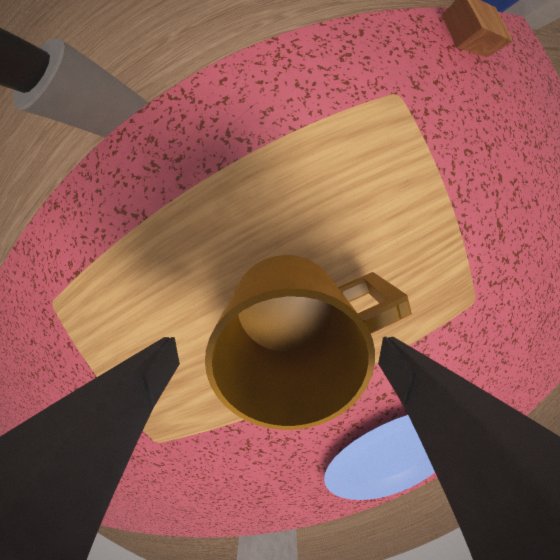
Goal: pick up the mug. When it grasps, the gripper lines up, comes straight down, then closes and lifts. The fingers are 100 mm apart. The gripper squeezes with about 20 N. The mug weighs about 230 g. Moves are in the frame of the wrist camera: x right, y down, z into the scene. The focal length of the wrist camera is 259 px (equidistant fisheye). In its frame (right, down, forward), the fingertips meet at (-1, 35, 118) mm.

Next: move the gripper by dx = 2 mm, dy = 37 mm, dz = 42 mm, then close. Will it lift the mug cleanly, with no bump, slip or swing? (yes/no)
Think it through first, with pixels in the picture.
Open fingertips: (208, 386) and (356, 385)
Their height above the table: 54 mm
Way in: clear.
The fingers overlap it by 35 mm from their tips.
They meet a corner or a slope.
That's too steep for friction to hold.
Answer: no

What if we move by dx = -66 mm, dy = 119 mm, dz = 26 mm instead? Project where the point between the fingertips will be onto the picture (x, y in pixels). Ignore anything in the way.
(191, 484)

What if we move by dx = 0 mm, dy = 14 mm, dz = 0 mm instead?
(278, 380)

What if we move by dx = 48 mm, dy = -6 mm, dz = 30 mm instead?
(360, 328)

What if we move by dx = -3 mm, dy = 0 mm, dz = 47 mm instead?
(274, 333)

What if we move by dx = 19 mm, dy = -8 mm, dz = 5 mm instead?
(317, 334)

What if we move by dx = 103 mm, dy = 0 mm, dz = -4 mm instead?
(465, 343)

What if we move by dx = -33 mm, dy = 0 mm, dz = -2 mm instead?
(208, 353)

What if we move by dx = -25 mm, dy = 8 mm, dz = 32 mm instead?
(237, 350)
